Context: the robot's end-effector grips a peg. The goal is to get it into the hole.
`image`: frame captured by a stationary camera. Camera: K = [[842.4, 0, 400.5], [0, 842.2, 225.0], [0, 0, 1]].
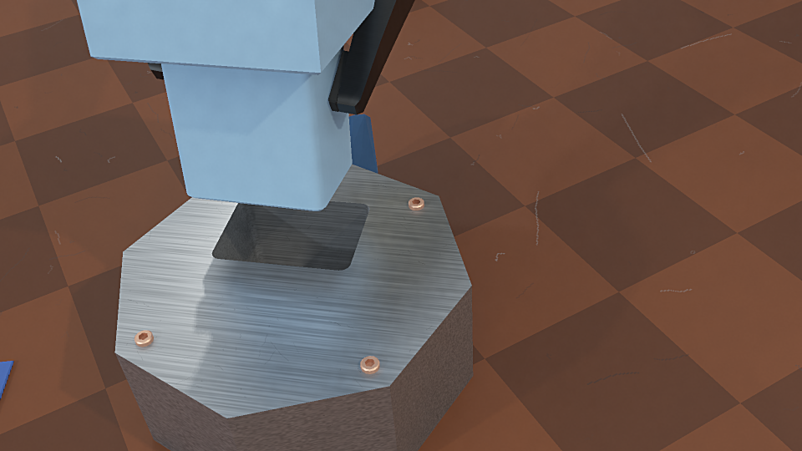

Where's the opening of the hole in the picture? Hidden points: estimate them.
x=292, y=230

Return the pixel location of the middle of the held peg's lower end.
x=272, y=180

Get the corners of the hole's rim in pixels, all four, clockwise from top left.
x=242, y=194, x=371, y=204, x=348, y=271, x=208, y=258

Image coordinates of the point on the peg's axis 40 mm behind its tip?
x=254, y=46

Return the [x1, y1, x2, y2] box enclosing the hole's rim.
[208, 194, 371, 271]

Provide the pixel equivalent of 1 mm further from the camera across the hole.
2.2

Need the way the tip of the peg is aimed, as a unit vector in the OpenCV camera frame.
[0.03, 0.84, 0.55]

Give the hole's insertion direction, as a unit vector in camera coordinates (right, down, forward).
[0.07, 0.75, 0.66]

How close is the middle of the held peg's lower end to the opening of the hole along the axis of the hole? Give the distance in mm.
14.6 mm

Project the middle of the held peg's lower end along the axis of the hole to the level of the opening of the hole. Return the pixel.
x=280, y=219

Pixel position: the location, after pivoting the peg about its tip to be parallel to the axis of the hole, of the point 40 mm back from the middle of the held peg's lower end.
x=245, y=56

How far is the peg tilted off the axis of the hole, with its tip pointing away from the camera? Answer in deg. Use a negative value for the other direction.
-7

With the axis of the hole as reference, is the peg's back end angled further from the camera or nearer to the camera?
further

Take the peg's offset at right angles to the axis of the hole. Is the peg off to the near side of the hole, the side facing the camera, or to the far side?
far

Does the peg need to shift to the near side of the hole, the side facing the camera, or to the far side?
near

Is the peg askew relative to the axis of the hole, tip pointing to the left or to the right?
left

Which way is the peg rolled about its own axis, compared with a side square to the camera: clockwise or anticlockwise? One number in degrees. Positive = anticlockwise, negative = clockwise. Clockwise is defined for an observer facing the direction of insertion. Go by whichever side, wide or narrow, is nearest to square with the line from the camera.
-25
